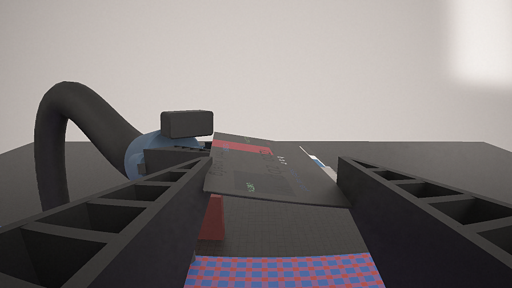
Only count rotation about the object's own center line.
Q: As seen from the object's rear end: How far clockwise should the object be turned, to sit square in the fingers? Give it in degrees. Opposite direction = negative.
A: -10

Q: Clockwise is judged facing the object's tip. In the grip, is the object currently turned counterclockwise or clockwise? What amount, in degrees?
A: Counterclockwise, 10°

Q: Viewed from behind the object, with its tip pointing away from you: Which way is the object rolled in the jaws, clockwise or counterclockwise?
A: Clockwise
